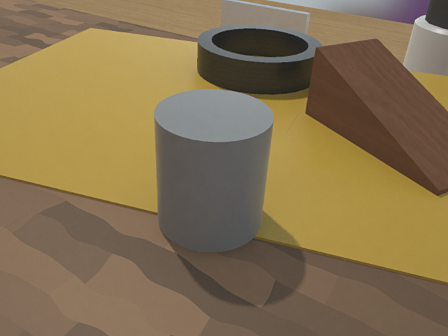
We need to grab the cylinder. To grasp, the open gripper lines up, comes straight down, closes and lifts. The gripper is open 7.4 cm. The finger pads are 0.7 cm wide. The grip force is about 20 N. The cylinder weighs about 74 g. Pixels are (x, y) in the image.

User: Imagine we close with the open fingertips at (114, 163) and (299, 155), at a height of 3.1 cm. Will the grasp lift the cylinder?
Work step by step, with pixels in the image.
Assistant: Way in: clear.
The fingers overlap it by 1.9 cm from their tips.
Width at the pads: 4.4 cm
Once gripped, the pads press on it head-on.
Weight: about 74 g
Center of mass: (211, 167), 0.3 cm horizontally from the middle of where it's gripped
The pads can hold that.
Answer: Yes
